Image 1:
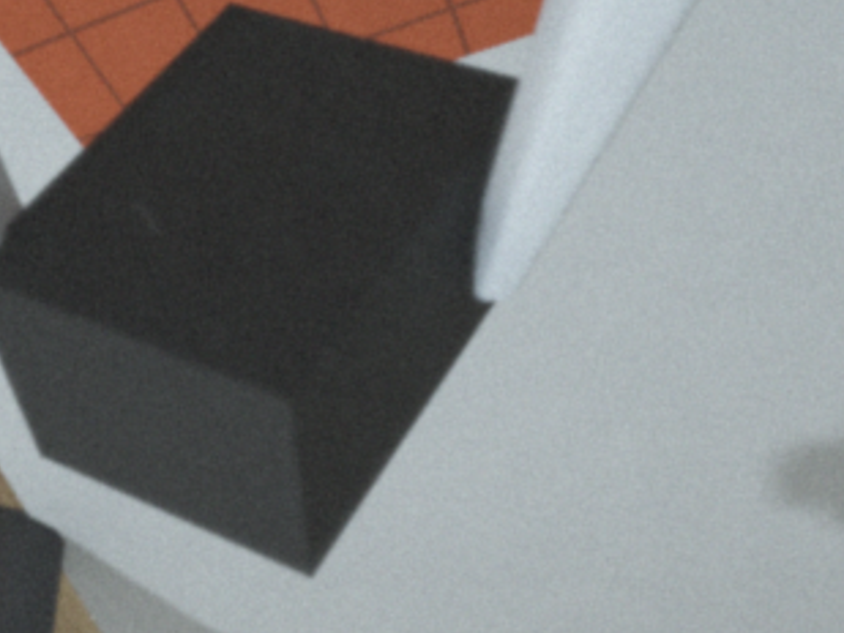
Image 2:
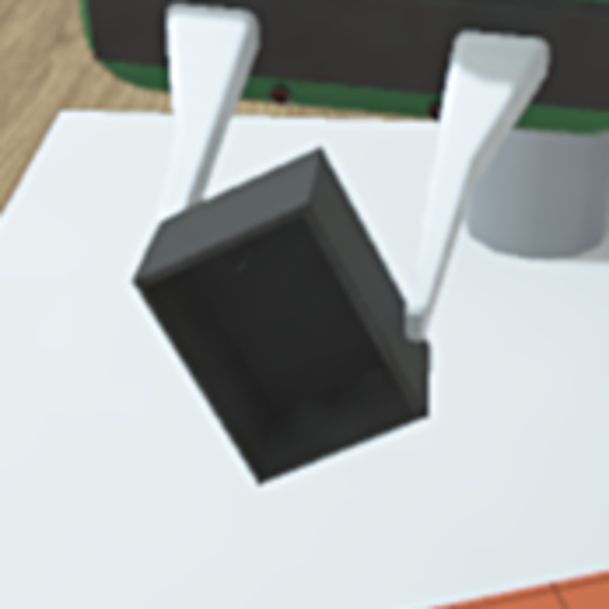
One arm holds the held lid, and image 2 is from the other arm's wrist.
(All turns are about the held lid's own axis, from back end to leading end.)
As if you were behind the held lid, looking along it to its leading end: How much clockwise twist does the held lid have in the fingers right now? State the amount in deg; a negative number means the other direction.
30
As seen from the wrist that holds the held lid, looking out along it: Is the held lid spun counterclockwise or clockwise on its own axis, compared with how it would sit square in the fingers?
clockwise
